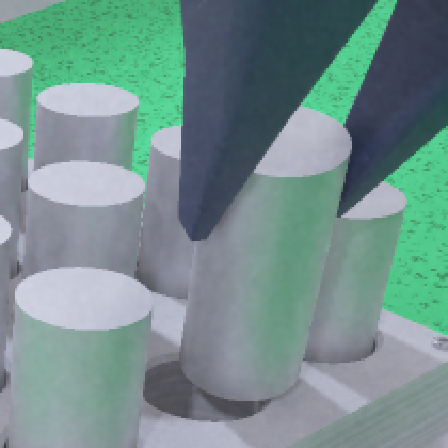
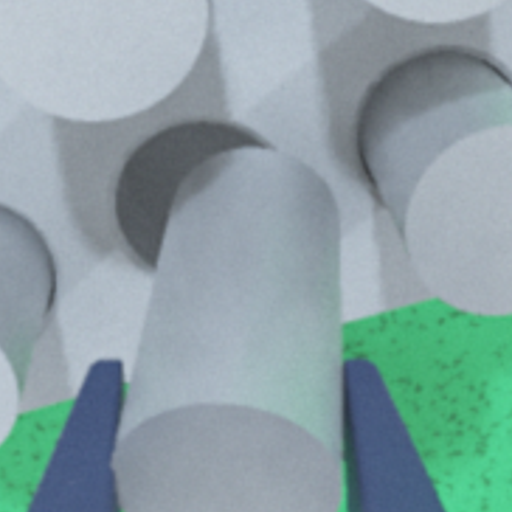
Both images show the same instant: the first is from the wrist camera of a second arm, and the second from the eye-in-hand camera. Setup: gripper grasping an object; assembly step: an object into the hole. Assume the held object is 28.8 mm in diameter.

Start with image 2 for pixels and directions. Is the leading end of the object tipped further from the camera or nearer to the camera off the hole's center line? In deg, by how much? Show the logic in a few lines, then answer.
If it were straight, the object would be seen about 23° from end-on
It's seen about 33° from end-on
Its rear end leans 33 - 23 = 10° further from the camera, so its leading end points nearer to the camera
So: Nearer, 10°
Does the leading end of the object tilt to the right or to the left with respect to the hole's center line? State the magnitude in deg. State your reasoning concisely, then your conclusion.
Leading end at (255, 222)
50 mm back along its center line: (232, 429)
If it were straight, that would be at (275, 380)
The difference has a component of 45.3 px to the left
At about 7.82 px/mm, that's 45.3 / 7.82 = 5.8 mm
Its rear end leans asin(5.8 / 50) = 7° that way, so its leading end points to the right
So: Right, 7°
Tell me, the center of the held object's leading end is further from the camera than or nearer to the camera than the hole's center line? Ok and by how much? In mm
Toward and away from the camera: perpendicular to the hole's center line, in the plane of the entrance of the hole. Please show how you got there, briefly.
Image 2: leading end at (255, 222), hole at (201, 207)
Image 1: leading end at (239, 361), hole at (202, 385)
Let g be the gap along the axis, d the offset away from image 2's camera, and s the offset to the right in image 2
s ≈ 9.0 mm
In image 2 it looks 2.6 mm out along the axis: 0.38 g + 0.92 d - 0.06 s = 2.6
In image 1 it looks 6.8 mm out along the axis: 0.87 g - 0.38 d + 0.31 s = 6.8
Solving: g = 5.2 mm, d = 1.3 mm
So: Further, 1.3 mm
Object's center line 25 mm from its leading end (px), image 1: (255, 277)
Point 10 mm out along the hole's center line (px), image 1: (208, 348)
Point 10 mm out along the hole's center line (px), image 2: (202, 229)
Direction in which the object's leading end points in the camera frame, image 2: [0.10, -0.68, 0.72]
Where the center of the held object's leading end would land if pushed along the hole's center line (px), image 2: (253, 210)
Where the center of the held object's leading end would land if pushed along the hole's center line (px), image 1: (236, 379)
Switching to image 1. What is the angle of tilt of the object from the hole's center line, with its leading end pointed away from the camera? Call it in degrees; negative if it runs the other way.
11
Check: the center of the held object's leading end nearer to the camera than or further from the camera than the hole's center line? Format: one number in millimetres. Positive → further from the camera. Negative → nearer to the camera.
4.7
